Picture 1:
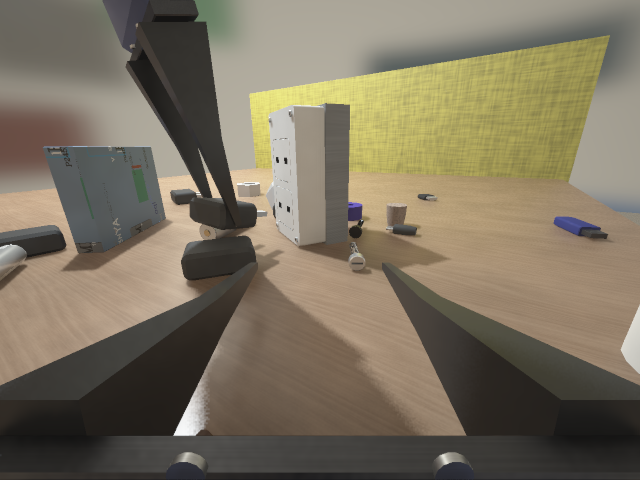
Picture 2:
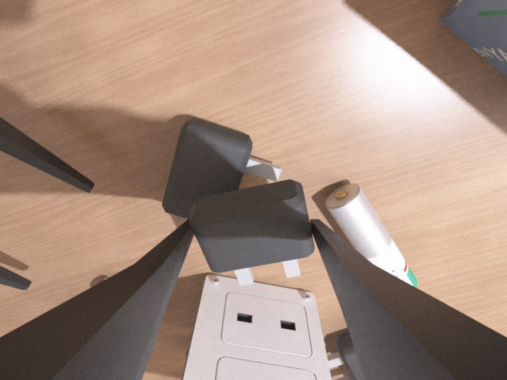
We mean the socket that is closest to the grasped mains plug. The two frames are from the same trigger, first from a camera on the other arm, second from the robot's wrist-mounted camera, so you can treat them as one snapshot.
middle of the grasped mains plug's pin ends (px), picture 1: [256, 211]
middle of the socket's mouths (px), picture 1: [284, 207]
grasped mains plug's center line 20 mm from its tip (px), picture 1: [236, 212]
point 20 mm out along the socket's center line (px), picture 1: [262, 209]
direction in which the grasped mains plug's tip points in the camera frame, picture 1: [0.61, -0.10, 0.79]
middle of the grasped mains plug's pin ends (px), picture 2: [270, 278]
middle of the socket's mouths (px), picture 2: [266, 321]
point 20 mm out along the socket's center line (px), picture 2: [275, 290]
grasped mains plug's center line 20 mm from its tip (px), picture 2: [260, 247]
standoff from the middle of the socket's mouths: 26.5 mm
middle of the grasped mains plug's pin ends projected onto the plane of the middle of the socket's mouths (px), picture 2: [258, 319]
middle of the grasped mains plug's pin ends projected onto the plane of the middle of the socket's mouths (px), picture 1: [285, 208]
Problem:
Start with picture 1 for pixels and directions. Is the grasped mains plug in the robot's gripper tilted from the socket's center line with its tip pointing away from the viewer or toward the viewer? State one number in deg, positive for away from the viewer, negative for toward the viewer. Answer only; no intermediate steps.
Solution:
+27
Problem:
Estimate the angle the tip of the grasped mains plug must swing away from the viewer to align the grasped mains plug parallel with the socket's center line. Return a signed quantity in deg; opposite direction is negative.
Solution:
-27
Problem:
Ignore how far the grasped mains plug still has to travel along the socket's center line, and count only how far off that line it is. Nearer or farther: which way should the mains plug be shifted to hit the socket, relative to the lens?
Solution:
Farther
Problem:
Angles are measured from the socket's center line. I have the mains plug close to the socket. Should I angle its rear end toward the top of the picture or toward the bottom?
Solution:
Bottom
